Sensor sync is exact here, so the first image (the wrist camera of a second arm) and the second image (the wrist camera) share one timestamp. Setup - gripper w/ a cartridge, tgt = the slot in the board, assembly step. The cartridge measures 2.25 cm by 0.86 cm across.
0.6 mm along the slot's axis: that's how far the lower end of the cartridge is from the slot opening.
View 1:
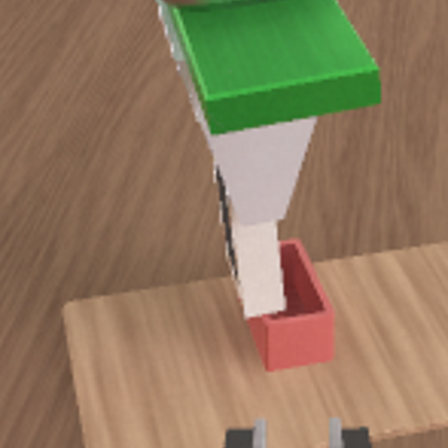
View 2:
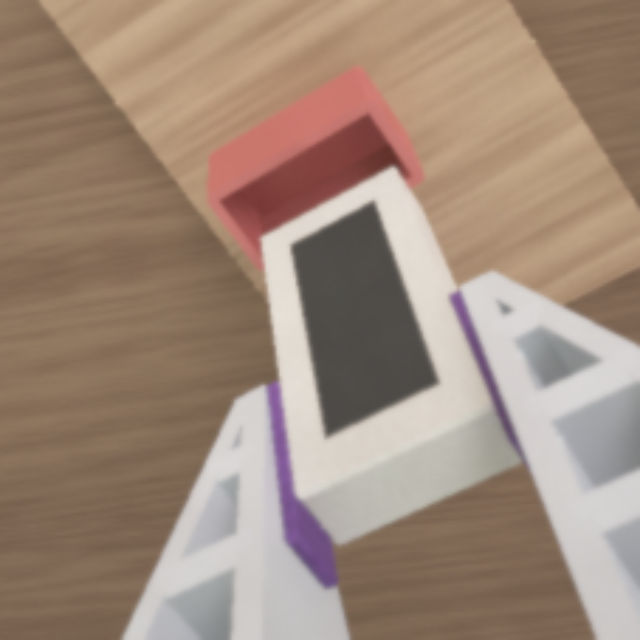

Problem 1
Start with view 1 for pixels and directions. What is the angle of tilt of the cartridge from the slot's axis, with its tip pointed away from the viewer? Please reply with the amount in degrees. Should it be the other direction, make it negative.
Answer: +2

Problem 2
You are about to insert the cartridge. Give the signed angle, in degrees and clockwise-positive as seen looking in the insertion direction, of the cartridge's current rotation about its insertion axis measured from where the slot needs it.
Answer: +2°

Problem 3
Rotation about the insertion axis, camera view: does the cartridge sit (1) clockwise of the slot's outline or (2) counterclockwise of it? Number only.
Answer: 1

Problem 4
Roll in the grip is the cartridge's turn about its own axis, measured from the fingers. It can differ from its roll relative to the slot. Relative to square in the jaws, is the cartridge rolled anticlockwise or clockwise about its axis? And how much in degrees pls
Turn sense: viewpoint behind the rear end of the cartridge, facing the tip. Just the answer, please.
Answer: 0°

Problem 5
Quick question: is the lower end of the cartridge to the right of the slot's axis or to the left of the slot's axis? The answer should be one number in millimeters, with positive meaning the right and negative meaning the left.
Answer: -6.1

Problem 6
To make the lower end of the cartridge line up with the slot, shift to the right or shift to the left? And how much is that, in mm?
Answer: Right, 6.1 mm

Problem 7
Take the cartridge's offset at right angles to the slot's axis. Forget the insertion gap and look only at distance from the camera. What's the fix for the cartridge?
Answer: Move it away from the camera.

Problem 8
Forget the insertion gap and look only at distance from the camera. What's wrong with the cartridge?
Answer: Too close to the camera.

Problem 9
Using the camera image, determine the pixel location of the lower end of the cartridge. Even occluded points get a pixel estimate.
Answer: (255, 283)

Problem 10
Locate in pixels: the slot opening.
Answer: (283, 280)

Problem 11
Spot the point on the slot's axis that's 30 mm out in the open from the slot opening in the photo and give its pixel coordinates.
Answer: (282, 161)

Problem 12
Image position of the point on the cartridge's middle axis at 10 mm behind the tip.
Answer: (250, 246)

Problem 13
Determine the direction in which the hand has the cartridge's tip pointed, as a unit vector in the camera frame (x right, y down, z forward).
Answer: [0.07, 0.75, 0.66]

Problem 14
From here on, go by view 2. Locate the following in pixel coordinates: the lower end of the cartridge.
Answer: (340, 221)

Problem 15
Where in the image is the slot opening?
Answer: (314, 188)

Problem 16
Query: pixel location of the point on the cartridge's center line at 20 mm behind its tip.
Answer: (367, 319)

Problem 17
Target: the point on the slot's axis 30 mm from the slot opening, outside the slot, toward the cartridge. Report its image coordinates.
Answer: (337, 325)

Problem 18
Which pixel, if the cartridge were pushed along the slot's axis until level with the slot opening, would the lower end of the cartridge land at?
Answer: (340, 219)

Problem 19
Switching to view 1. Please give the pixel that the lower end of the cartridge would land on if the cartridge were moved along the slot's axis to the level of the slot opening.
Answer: (255, 285)
